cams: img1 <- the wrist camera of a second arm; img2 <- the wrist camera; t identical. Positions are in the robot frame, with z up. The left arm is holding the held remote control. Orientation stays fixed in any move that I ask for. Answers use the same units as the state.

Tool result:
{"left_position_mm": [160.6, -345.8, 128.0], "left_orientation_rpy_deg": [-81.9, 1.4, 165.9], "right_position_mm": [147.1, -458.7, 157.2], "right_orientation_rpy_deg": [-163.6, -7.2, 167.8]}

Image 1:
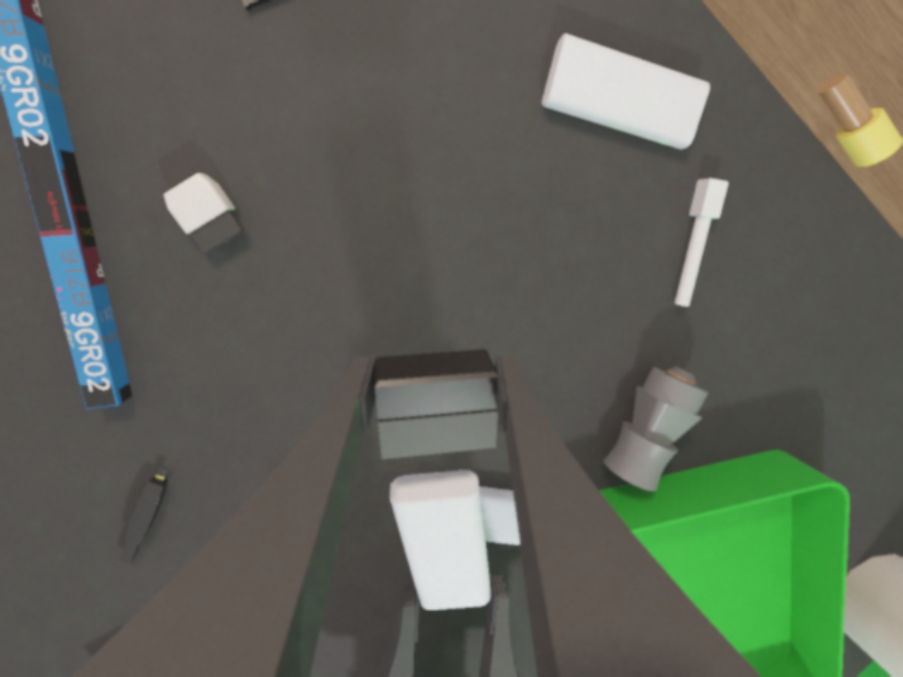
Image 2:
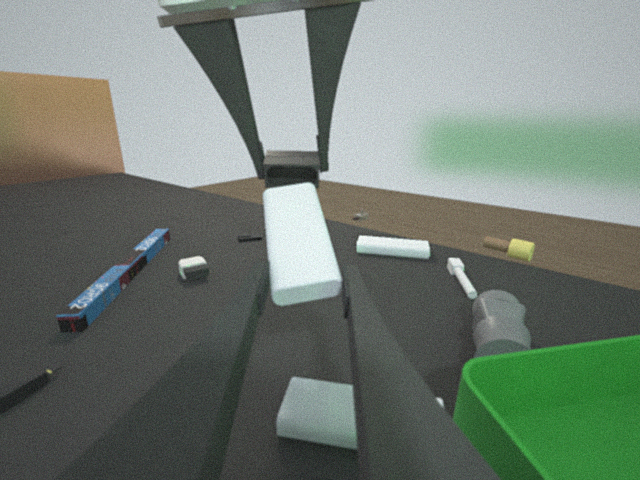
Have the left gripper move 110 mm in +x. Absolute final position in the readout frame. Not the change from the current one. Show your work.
Now at [160.6, -345.8, 128.0]
Move by [110.0, 0.0, 0.0]
x: 160.6 + 110.0 = 270.6
y: -345.8 + 0.0 = -345.8
z: 128.0 + 0.0 = 128.0
Answer: [270.6, -345.8, 128.0]
